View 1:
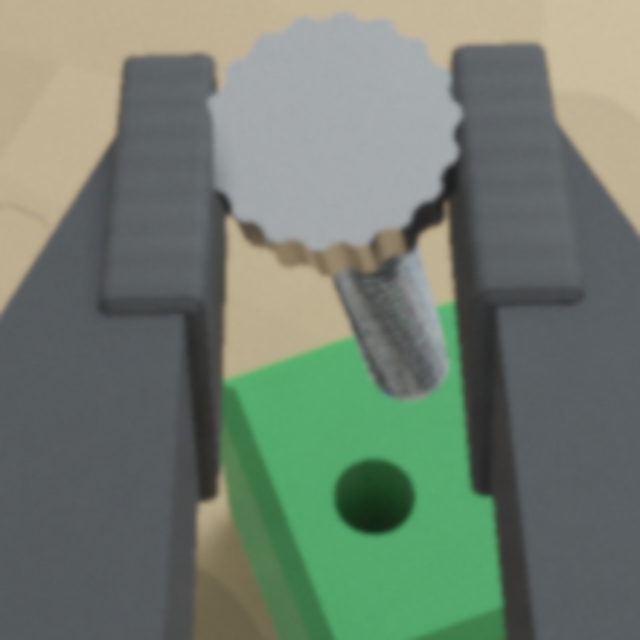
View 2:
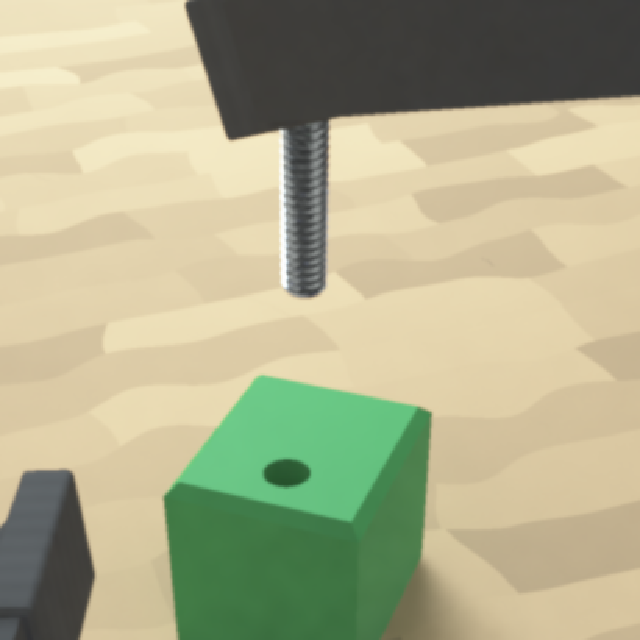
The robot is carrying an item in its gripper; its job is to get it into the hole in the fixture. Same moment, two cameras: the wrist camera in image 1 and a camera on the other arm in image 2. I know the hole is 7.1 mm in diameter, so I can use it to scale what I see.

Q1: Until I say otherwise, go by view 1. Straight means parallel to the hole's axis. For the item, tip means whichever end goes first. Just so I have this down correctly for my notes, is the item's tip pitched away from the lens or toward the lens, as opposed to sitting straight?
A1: Away

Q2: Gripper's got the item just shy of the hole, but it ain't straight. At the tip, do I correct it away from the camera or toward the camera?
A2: Toward

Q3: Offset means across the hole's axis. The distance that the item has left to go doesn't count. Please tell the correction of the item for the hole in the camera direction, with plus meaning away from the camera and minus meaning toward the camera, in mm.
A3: +2 mm

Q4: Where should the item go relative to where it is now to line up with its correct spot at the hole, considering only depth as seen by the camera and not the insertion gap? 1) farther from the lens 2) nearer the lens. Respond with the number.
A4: 1

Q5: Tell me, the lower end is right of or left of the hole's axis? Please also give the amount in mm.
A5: Right, 2 mm

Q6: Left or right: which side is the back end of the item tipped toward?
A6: Left
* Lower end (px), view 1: [408, 364]
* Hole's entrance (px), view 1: [374, 496]
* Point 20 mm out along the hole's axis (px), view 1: [374, 399]
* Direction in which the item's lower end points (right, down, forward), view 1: [0.19, 0.35, 0.92]
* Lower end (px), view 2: [304, 286]
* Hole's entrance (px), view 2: [286, 473]
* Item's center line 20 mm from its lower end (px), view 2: [305, 150]
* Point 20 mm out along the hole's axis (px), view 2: [284, 354]
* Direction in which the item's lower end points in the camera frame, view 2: [0.00, 0.63, 0.78]
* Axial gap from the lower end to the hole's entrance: 30 mm
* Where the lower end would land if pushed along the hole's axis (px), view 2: [306, 470]
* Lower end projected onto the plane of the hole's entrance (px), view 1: [402, 515]
